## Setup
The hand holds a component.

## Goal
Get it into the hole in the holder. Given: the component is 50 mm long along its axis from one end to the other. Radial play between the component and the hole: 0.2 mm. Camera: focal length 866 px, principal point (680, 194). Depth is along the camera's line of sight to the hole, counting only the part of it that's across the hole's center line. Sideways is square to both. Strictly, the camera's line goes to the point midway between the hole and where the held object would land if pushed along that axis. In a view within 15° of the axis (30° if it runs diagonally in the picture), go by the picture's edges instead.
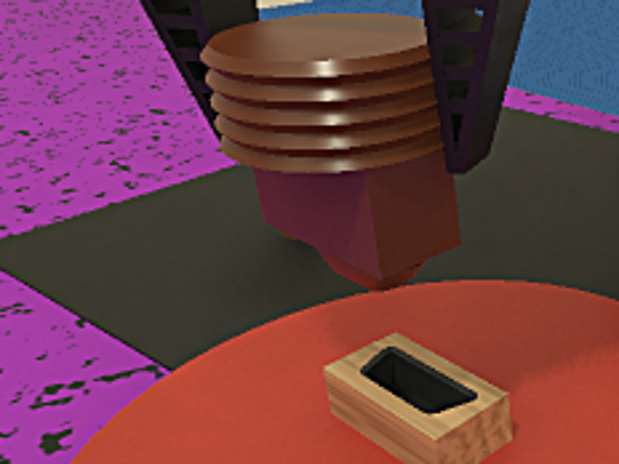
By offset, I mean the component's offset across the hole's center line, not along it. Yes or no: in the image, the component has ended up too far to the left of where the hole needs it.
Yes
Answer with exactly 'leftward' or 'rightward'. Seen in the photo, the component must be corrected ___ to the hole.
rightward
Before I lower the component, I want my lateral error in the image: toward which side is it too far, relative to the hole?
The left.
